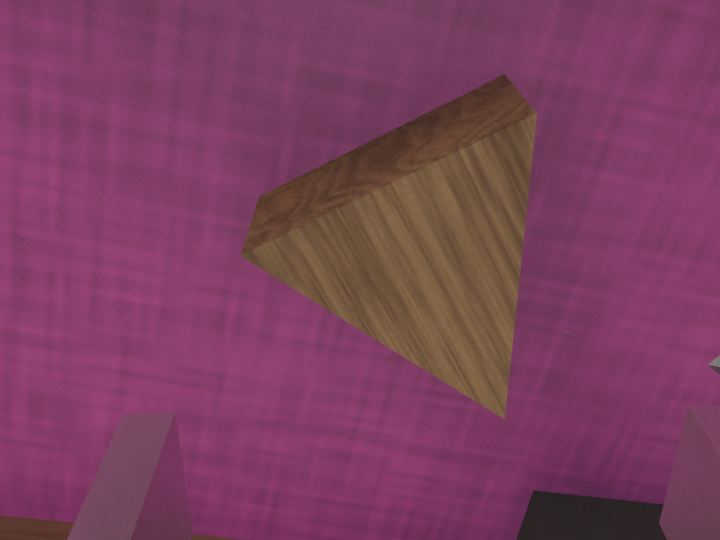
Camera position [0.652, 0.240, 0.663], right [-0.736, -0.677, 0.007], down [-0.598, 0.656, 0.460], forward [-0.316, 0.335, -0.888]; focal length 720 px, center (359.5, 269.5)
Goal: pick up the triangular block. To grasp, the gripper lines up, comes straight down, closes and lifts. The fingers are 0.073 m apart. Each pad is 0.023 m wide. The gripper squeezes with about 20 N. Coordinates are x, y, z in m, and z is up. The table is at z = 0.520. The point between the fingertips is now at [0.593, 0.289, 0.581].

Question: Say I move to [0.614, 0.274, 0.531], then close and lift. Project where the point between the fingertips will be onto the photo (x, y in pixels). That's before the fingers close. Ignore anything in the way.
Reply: [379, 190]

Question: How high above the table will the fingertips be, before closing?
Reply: 0.011 m

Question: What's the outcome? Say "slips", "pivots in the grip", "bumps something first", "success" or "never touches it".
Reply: success

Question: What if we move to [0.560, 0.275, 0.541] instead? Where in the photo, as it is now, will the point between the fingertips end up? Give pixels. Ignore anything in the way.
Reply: [568, 377]

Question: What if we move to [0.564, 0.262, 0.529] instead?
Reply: [590, 296]

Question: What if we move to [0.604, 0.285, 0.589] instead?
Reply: [392, 455]

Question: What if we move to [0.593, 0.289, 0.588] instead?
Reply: [433, 505]

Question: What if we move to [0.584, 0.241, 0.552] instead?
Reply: [652, 211]

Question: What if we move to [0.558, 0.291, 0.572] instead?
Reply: [555, 539]
